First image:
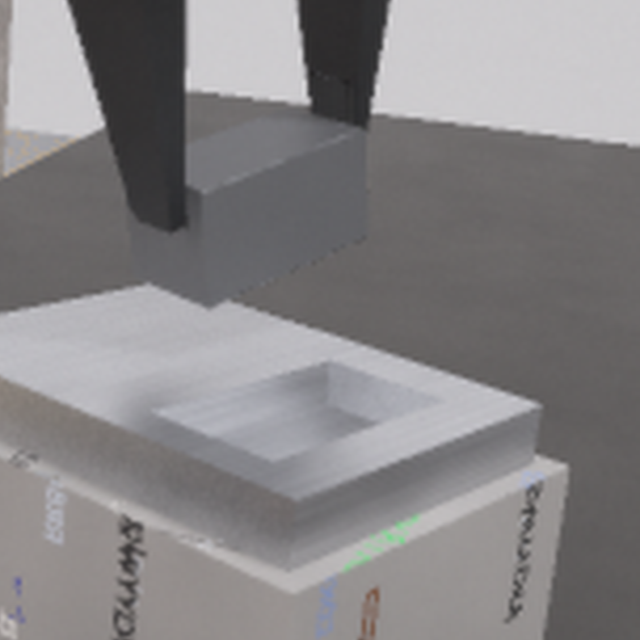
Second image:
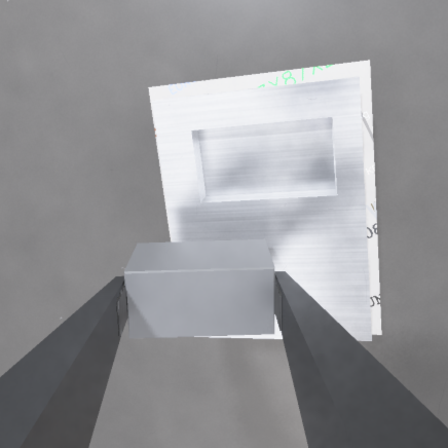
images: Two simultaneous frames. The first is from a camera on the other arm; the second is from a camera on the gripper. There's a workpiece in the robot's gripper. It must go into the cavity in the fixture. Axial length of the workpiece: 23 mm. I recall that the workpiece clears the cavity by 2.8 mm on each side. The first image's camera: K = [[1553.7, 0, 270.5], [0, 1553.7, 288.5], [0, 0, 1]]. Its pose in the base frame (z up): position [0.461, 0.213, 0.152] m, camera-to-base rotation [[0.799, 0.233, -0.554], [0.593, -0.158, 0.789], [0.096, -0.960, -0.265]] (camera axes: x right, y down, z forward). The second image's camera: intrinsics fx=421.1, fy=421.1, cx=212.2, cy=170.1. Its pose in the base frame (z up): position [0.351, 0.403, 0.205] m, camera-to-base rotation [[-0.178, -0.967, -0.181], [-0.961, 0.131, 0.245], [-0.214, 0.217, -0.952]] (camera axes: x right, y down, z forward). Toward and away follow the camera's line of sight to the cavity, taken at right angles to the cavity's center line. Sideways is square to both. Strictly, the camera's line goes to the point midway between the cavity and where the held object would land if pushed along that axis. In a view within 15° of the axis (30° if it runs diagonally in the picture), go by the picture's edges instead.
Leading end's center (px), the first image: (253, 258)
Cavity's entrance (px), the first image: (304, 405)
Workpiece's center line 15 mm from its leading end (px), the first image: (249, 184)
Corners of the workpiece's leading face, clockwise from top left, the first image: (137, 279), (292, 214), (365, 238), (209, 309)
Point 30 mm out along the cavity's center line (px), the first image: (323, 234)
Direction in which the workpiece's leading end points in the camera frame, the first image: [0.05, 0.91, 0.42]
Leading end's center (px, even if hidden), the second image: (202, 269)
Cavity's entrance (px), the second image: (262, 162)
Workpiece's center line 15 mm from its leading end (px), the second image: (201, 291)
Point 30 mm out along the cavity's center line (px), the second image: (251, 183)
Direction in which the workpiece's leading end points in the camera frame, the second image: [0.00, -0.20, 0.98]
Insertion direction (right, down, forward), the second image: [0.21, -0.22, 0.95]
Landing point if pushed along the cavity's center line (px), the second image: (212, 251)
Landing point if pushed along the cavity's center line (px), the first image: (246, 335)
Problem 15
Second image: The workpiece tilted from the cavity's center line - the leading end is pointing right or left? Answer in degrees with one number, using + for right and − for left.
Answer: -11
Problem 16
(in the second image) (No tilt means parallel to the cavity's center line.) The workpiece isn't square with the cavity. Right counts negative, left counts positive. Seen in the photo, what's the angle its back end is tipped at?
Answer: -11°
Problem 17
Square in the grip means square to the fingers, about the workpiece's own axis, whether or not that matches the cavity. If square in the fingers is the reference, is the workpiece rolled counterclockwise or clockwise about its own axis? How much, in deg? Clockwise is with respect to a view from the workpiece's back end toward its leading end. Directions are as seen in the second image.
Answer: 0°
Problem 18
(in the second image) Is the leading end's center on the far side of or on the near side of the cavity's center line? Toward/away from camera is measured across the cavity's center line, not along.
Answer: Far side
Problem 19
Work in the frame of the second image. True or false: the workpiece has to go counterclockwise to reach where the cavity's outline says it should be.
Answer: True.
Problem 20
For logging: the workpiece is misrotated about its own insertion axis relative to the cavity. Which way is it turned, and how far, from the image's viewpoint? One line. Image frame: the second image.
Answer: clockwise 5 degrees
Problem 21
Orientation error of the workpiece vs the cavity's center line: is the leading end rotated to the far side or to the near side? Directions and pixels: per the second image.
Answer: Far side
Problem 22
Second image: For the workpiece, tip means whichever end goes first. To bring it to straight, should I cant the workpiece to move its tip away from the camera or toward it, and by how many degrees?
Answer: Tip toward the camera, 7°
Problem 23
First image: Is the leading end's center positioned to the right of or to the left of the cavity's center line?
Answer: Left
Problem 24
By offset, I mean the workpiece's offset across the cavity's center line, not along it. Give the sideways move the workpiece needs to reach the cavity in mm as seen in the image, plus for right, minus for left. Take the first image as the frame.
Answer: +12 mm
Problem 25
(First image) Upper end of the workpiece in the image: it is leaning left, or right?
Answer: left
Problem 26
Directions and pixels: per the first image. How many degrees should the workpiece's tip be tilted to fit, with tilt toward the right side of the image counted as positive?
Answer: -8°
